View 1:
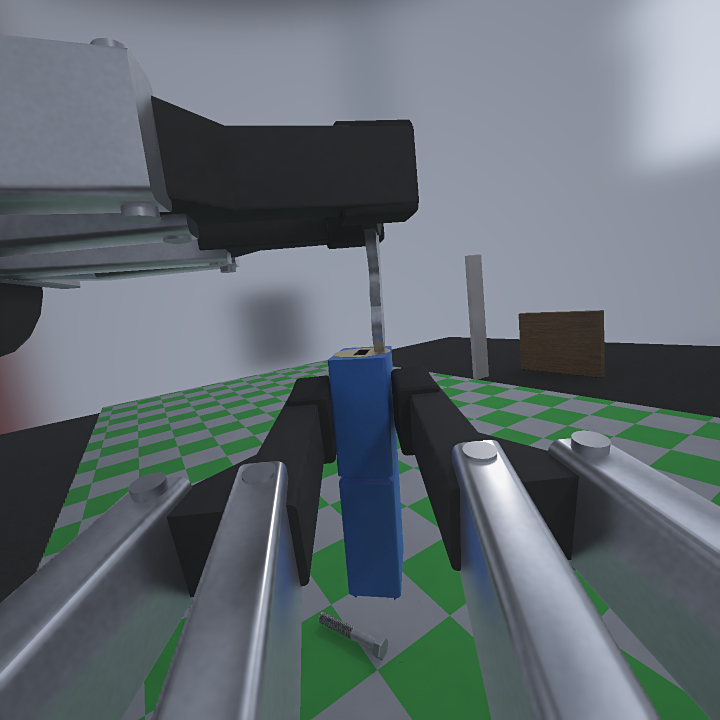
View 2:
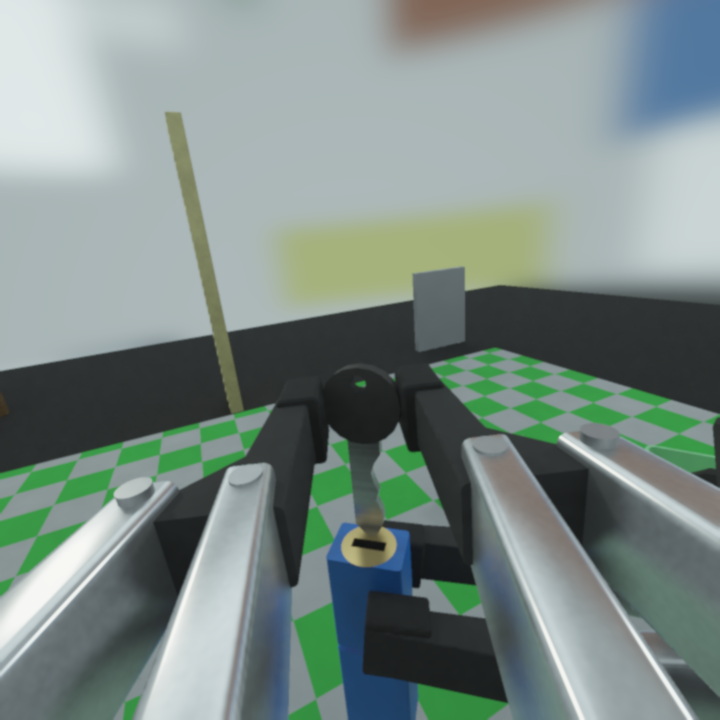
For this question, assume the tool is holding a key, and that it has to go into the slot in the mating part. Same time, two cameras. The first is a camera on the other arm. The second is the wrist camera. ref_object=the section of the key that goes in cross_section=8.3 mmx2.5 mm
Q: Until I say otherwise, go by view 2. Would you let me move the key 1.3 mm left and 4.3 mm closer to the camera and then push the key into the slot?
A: Yes. It's already straight, so go ahead.

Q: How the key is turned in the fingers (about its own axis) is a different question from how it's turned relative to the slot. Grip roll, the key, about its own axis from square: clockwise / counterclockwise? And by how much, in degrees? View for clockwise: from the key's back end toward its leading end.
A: 18° clockwise
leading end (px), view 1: (379, 350)
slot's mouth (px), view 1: (362, 352)
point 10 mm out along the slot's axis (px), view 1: (359, 312)
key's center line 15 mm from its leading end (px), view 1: (375, 289)
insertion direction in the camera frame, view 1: [0.07, 0.98, 0.17]
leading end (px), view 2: (372, 531)
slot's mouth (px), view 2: (368, 544)
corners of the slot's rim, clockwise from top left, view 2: (354, 537), (386, 542), (384, 551), (350, 546)
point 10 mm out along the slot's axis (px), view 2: (365, 512)
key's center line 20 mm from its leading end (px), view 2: (366, 466)
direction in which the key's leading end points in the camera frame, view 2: [0.08, 0.96, 0.27]
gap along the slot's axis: 0.1 mm
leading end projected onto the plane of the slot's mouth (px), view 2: (372, 532)
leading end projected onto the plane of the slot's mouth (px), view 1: (379, 351)

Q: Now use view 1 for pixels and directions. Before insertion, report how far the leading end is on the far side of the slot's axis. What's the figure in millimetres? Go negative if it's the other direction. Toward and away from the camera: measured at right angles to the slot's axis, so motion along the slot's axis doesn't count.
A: -0.5
